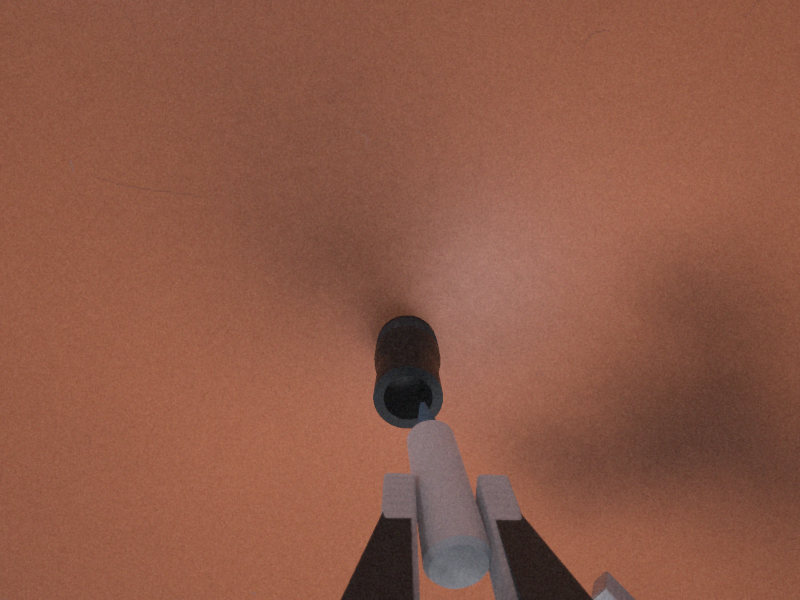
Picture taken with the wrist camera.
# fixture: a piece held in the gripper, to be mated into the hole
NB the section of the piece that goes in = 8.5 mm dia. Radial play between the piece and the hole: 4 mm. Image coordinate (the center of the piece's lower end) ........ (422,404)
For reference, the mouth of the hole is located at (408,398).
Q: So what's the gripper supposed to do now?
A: Tilt the piece's tail end 4 deg to the left and 3 deg nearer to the camera, pivoting on its leading end. Shift the piece 5 mm to the left. Then guide it straight in.
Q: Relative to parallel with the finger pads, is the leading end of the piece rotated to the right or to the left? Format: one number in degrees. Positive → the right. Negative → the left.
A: -5
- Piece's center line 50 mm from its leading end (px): (457,558)
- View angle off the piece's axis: 35 deg
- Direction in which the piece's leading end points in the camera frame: [-0.07, -0.31, 0.95]
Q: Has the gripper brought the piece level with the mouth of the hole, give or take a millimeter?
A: No
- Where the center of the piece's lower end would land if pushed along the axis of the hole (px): (421,396)
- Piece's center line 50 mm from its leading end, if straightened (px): (436,549)
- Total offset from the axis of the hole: 5 mm
